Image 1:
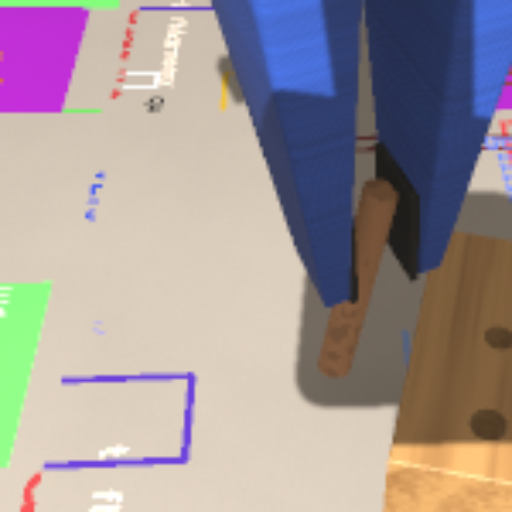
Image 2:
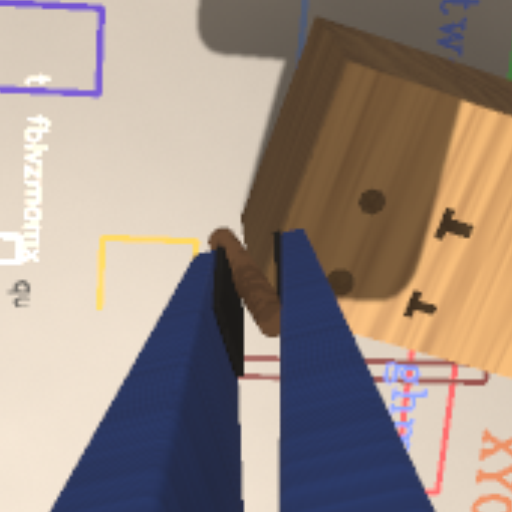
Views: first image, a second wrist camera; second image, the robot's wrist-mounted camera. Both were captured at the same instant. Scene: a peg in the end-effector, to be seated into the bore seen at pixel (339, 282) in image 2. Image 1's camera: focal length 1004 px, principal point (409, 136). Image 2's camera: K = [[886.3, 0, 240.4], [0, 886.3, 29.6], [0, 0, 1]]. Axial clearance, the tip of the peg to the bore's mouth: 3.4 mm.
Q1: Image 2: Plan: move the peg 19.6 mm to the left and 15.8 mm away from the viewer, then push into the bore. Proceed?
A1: Not yet. That move goes the wrong way. Tilt the peg's back end 12° to the left and 4° away from the viewer, pivoting on its tip. Move the peg 19.6 mm to the right and 15.8 mm away from the viewer. Then guide it straight in.
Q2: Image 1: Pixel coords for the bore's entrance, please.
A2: (488, 424)
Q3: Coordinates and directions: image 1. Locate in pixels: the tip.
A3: (334, 365)
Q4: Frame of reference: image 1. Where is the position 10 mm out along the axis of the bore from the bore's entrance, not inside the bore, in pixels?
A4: (496, 383)
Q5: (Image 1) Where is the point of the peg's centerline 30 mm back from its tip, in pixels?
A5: (375, 211)
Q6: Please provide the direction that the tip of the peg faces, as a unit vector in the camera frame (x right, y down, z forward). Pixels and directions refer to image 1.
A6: [-0.23, 0.84, 0.49]
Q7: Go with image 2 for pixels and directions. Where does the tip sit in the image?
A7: (222, 240)
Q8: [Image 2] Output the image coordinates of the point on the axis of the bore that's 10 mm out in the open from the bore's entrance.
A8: (349, 310)
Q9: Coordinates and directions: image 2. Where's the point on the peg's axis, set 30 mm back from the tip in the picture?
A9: (267, 309)
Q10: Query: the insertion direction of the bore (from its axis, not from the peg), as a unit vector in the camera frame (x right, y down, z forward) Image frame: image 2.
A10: [-0.07, -0.23, 0.97]
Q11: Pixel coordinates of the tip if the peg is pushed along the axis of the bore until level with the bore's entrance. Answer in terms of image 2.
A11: (221, 232)
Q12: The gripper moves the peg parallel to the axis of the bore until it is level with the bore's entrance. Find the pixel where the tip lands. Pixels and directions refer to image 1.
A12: (333, 379)
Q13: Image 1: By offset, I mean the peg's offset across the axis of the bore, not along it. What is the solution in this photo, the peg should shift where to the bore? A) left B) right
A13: B
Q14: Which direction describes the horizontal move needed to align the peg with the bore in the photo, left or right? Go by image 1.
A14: Right
